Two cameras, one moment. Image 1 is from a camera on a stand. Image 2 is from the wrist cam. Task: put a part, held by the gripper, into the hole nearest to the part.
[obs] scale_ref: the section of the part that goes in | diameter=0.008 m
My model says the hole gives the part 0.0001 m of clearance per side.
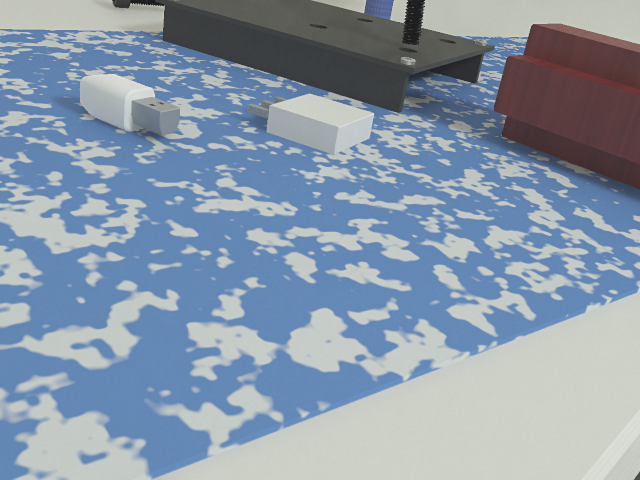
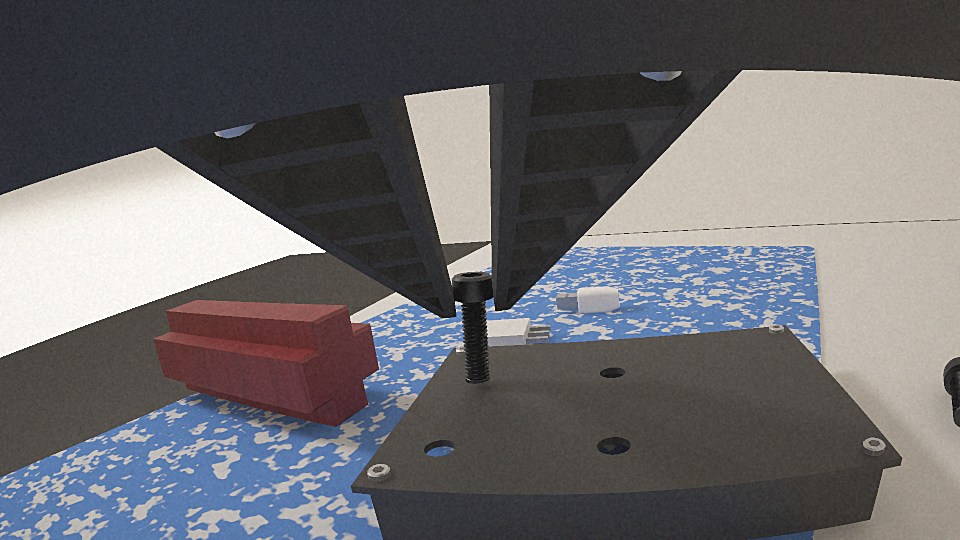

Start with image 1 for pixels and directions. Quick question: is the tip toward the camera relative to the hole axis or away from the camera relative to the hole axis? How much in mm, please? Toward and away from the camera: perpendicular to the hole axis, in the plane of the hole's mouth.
4.8 mm away
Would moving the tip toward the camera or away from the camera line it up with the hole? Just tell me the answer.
toward
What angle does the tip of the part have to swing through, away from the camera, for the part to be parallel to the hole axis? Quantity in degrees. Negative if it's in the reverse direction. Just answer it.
-1
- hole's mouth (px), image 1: [408, 50]
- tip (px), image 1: [410, 42]
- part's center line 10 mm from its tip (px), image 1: [413, 18]
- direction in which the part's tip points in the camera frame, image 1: [-0.07, 0.89, 0.44]
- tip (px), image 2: [477, 378]
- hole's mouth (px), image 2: [477, 378]
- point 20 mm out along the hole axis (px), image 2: [469, 321]
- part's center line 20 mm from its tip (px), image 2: [474, 318]
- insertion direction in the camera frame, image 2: [0.12, 0.97, 0.20]
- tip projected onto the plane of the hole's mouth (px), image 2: [478, 384]
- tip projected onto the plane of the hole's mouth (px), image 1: [409, 48]
